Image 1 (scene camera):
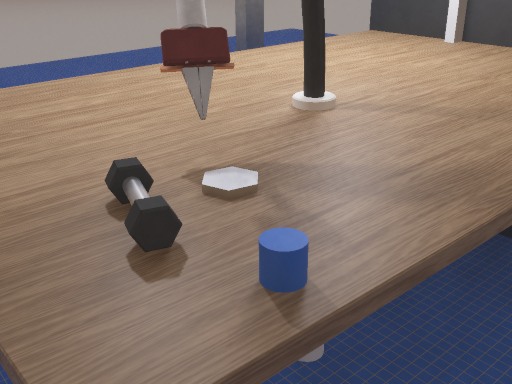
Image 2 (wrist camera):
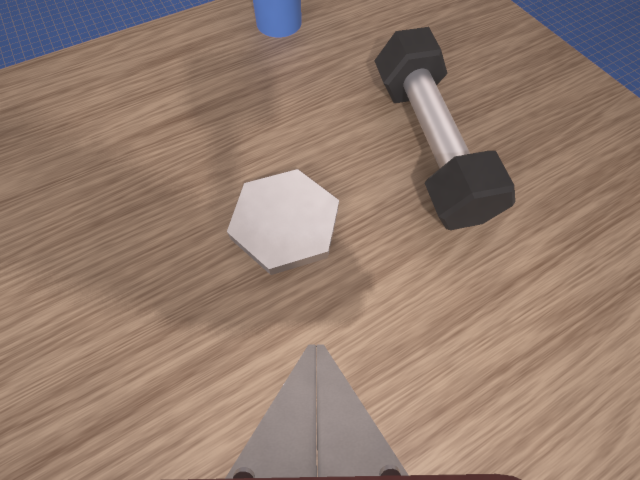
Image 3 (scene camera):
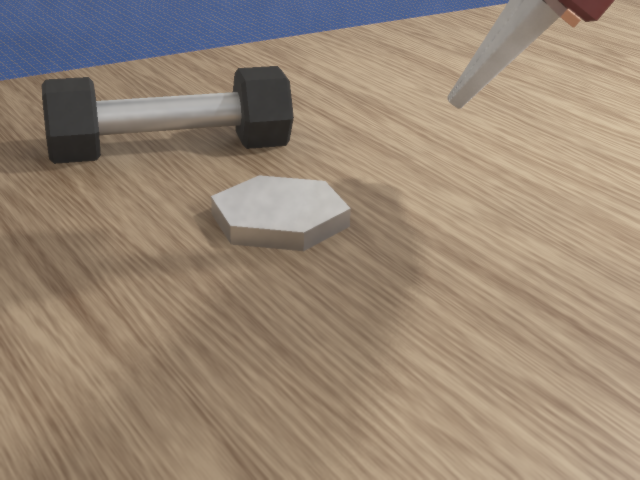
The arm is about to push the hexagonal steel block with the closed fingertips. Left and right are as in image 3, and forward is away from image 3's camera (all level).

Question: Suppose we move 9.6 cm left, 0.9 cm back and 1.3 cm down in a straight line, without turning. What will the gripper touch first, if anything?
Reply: Nothing
